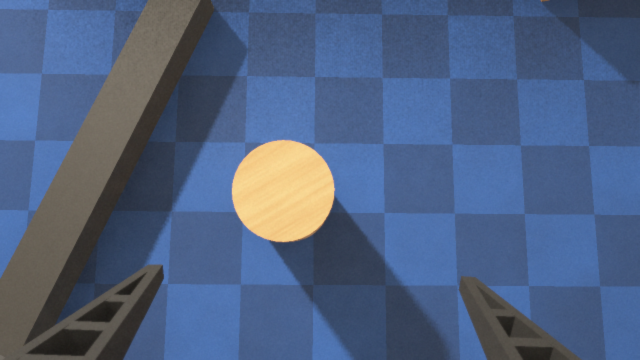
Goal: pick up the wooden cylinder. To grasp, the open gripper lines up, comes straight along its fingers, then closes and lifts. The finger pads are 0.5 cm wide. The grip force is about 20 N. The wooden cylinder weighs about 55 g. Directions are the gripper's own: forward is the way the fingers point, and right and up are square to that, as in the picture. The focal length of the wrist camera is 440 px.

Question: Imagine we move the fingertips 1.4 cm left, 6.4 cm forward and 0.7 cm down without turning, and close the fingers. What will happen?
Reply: It's held firmly, and lifts cleanly.

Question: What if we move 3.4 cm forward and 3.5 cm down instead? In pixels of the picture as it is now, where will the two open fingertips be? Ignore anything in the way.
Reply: [196, 295] and [424, 304]

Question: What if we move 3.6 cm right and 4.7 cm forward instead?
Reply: [282, 213] and [511, 222]

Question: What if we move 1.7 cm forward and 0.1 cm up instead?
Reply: [178, 242] and [447, 252]

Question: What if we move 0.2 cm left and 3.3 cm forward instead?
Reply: [186, 226] and [432, 235]
